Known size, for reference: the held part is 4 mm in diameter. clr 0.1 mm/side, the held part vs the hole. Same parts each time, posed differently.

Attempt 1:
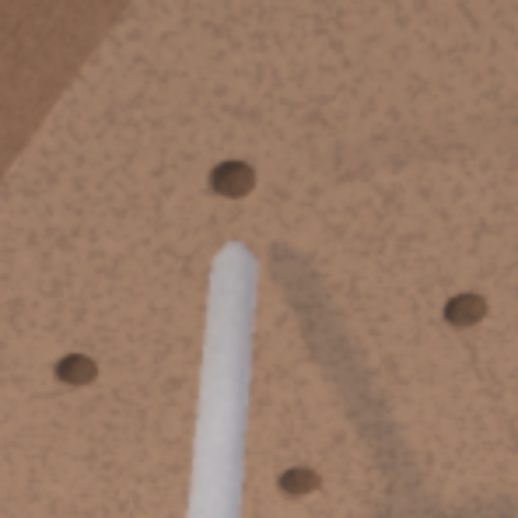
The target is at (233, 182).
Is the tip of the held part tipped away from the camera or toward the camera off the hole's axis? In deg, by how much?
3.3° toward

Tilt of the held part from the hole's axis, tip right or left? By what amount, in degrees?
4.1° right

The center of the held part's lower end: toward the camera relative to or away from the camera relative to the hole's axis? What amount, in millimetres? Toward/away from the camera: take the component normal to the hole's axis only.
0 mm

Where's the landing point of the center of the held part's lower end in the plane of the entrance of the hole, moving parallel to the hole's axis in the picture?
(234, 182)

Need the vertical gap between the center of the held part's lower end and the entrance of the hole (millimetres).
10

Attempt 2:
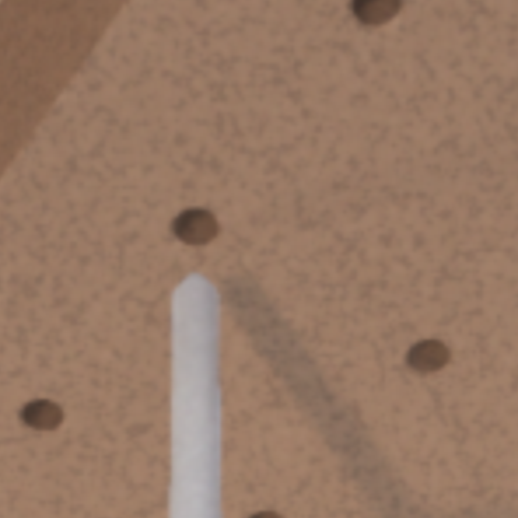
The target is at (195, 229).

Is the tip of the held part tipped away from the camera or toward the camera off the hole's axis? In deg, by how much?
0.1° away

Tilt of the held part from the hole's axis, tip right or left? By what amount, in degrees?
0.1° right

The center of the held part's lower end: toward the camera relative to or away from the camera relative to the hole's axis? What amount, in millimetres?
0 mm

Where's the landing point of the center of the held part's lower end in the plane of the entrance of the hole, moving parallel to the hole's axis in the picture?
(195, 229)

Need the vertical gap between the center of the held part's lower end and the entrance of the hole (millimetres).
8

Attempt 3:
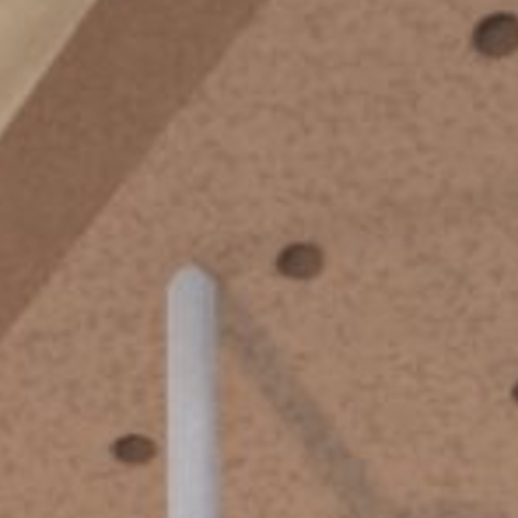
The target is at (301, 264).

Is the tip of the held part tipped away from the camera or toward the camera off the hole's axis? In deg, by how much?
0.0°

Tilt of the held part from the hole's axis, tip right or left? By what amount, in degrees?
0.4° left

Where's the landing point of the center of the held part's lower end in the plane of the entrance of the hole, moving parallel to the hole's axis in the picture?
(191, 266)

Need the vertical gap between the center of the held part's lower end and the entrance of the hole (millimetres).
1

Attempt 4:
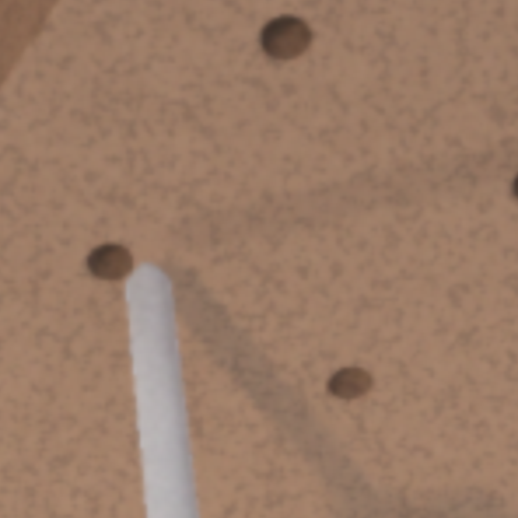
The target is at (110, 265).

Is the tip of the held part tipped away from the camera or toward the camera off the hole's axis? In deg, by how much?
0.2° toward

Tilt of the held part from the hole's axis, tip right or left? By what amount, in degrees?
2.6° left

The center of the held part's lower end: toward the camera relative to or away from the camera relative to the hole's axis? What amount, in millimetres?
2 mm toward

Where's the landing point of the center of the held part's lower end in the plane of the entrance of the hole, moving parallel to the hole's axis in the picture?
(145, 244)

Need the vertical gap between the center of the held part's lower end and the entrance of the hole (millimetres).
4

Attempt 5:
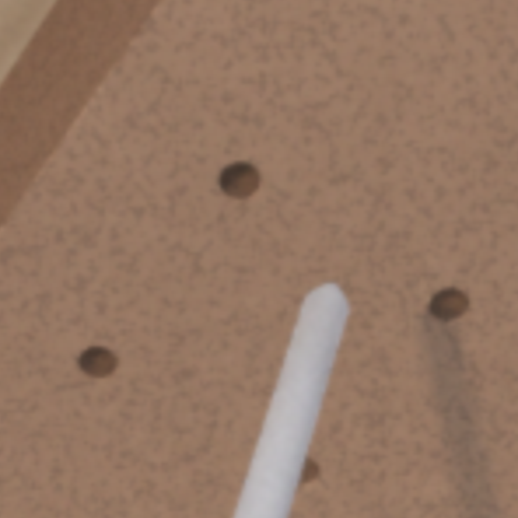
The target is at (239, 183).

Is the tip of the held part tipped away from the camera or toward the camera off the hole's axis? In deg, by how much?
1.9° toward

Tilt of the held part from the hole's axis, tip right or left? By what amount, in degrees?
13.6° right

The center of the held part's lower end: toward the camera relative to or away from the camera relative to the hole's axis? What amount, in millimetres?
6 mm toward

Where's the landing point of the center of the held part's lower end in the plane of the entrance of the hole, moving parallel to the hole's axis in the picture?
(314, 127)

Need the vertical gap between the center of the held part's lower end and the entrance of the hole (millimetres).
30

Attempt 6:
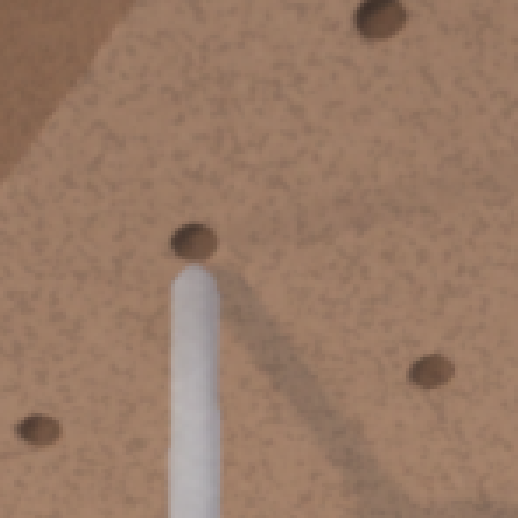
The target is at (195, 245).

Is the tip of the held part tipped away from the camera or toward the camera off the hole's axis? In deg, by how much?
0.0°

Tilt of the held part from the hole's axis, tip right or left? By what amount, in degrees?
0.0°

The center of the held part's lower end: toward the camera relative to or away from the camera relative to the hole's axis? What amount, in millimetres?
0 mm

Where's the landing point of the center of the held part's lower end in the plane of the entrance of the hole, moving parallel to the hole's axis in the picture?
(195, 245)

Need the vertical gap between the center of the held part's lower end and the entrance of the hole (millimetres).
4

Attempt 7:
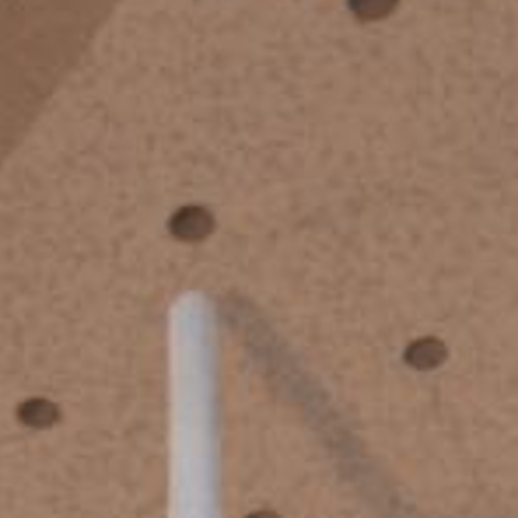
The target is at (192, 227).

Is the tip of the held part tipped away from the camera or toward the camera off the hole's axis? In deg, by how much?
2.3° away

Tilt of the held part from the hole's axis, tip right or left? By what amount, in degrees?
0.2° left

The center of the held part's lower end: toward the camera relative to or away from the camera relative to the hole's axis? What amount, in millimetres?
2 mm away

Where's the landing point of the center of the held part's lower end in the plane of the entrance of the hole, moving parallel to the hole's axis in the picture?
(192, 248)

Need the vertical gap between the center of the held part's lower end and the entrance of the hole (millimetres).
8

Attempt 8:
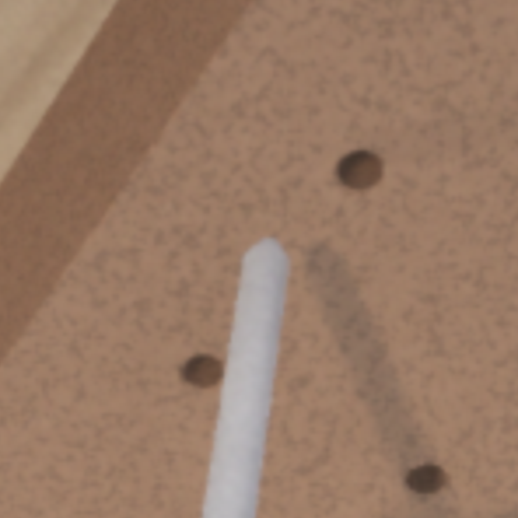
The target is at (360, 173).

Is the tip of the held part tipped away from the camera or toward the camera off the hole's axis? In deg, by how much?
5.4° toward

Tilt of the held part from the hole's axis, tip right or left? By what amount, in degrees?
7.6° right

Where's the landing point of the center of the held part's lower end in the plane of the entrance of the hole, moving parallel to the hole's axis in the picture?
(265, 177)

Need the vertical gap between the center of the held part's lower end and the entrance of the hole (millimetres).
11
